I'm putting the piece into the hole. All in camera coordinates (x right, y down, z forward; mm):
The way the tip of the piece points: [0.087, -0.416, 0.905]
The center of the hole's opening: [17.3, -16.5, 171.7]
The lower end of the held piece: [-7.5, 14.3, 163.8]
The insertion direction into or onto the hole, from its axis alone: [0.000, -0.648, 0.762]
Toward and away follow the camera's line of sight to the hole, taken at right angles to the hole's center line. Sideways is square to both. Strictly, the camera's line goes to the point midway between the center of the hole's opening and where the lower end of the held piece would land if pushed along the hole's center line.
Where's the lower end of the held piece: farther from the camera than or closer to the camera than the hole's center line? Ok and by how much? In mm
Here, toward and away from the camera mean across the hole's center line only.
17.2 mm farther

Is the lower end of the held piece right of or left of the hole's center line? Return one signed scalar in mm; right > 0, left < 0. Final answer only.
-25.6

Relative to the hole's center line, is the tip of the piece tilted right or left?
right

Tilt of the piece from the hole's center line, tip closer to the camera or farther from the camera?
farther
